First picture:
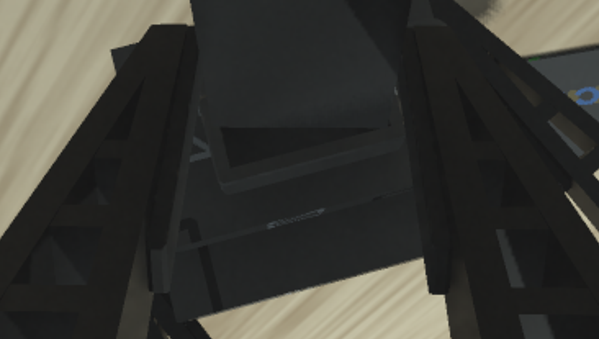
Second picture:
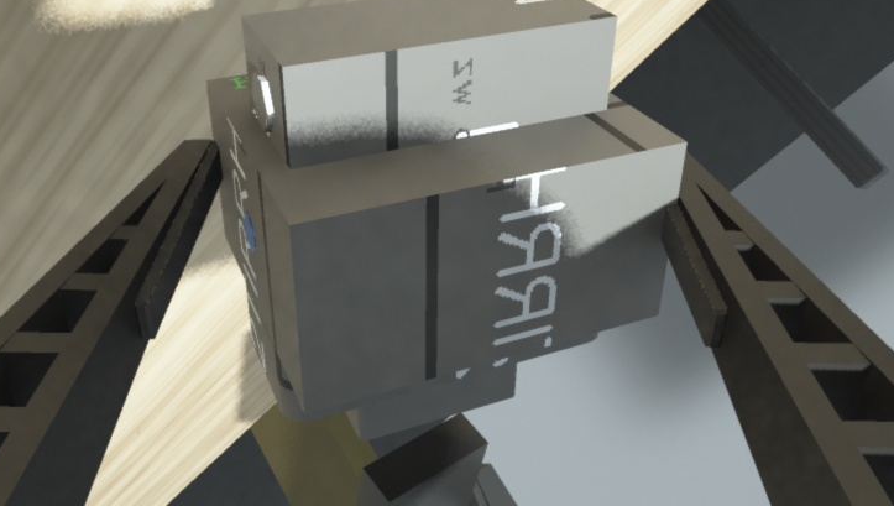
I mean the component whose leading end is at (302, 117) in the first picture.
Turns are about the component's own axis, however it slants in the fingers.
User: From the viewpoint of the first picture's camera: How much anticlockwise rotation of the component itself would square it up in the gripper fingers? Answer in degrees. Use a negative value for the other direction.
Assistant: +24
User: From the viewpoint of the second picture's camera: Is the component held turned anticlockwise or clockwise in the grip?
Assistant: Anticlockwise
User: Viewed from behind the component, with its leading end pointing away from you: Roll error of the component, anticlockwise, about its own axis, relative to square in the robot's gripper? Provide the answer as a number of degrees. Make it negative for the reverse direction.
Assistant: +24
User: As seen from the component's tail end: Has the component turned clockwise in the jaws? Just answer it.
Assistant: No
